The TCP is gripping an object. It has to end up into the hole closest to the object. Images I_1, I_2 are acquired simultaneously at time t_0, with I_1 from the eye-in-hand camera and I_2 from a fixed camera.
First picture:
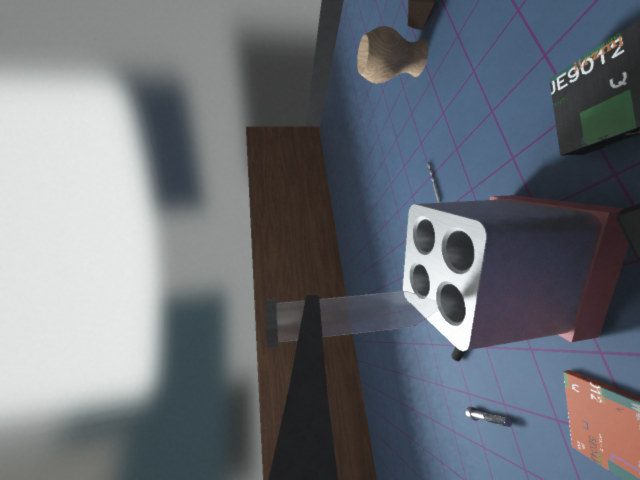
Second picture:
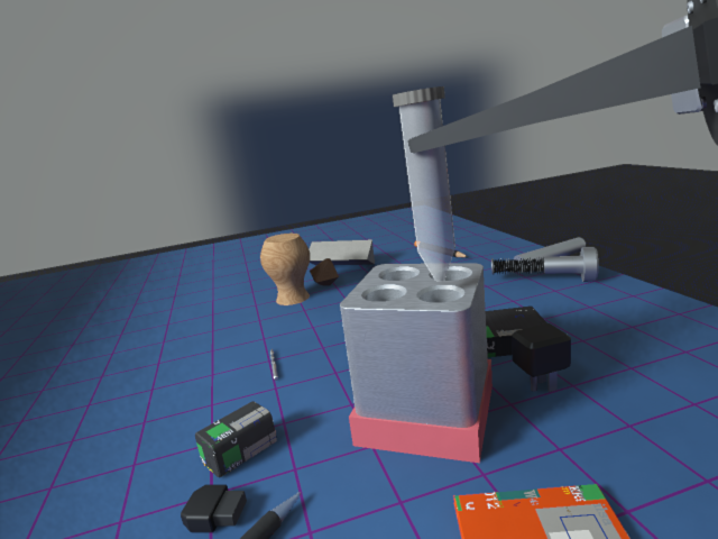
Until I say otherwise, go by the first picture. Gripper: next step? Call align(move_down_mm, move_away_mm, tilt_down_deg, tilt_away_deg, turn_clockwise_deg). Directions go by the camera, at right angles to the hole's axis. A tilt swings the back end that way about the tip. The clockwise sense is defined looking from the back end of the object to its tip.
align(-0.4, 0.2, 1, -2, 0)
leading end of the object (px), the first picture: (438, 305)
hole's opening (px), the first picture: (449, 303)
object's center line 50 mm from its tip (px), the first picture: (362, 313)
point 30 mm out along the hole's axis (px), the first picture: (406, 309)
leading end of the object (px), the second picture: (440, 280)
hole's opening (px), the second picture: (440, 293)
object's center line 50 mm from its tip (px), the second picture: (430, 197)
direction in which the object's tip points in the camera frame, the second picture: [0.16, 0.94, 0.29]
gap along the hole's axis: 8.6 mm
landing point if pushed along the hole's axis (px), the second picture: (441, 293)
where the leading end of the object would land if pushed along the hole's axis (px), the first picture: (450, 303)
